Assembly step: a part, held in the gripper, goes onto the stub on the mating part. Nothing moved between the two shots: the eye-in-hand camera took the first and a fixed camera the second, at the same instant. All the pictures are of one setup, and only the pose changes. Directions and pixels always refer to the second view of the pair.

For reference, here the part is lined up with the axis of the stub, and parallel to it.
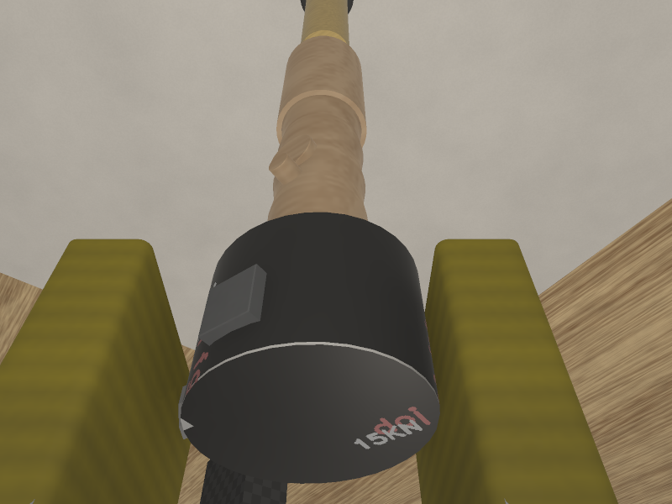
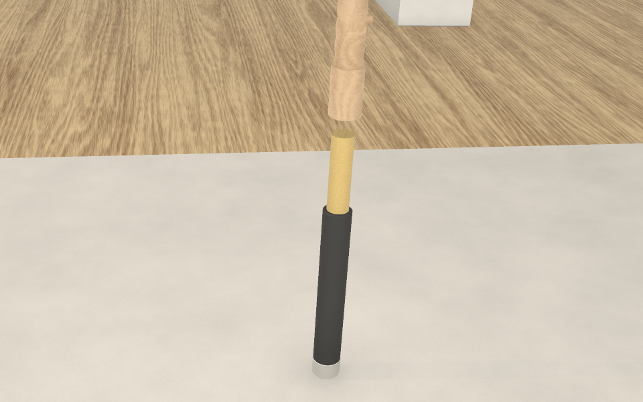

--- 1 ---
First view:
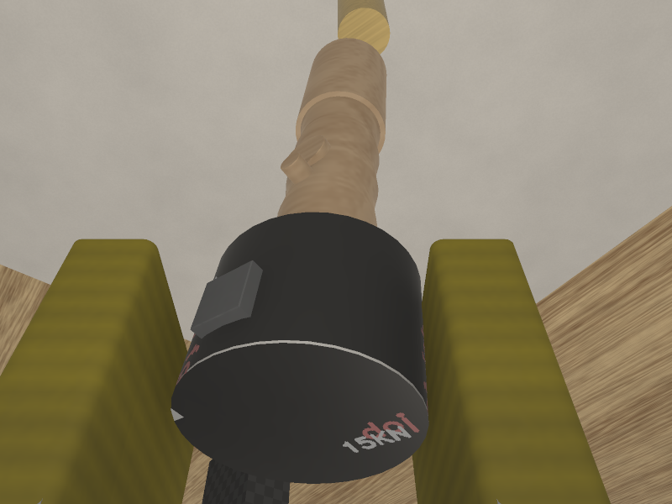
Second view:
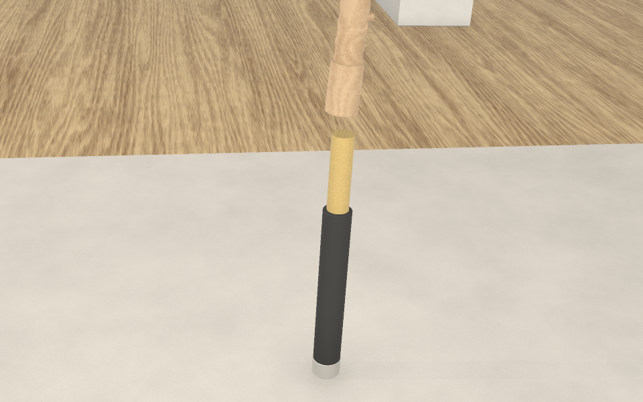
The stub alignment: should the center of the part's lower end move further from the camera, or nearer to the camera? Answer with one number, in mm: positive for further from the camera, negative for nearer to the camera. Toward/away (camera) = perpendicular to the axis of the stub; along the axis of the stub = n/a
-5.3
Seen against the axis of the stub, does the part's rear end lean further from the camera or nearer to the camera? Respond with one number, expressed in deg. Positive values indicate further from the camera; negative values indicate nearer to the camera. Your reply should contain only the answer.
3
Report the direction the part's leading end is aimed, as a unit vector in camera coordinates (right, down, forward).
[-0.12, 0.90, 0.42]
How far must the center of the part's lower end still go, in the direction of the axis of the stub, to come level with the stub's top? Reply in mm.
7.6 mm

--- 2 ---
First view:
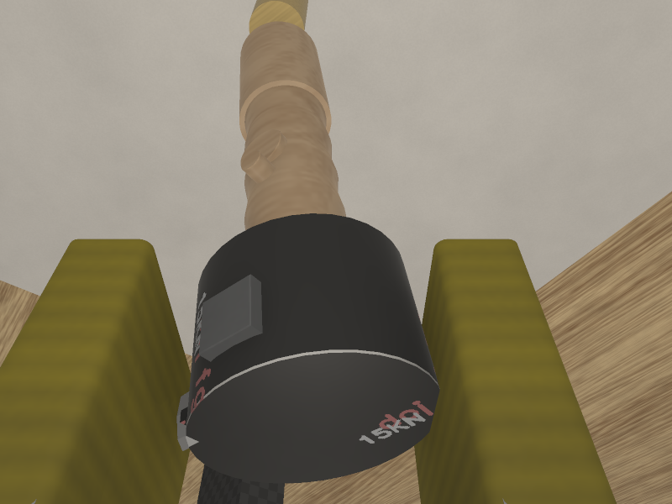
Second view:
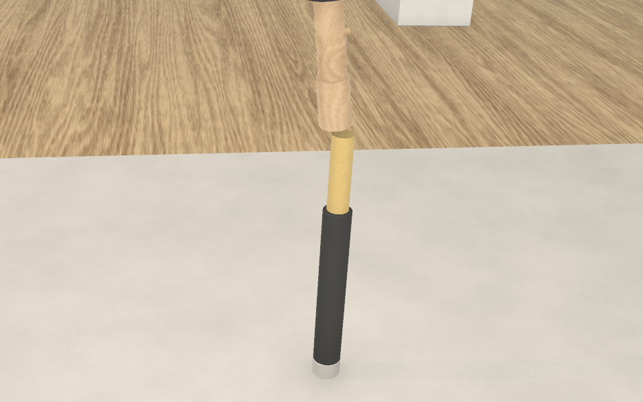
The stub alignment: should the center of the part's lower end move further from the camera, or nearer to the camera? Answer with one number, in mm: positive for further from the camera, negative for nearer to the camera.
-2.6
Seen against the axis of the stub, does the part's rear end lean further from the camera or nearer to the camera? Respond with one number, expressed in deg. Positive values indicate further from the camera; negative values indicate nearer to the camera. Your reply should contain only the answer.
-3
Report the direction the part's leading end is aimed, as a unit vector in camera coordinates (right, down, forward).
[0.06, 0.86, 0.51]
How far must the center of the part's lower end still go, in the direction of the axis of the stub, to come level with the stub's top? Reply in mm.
2.7 mm
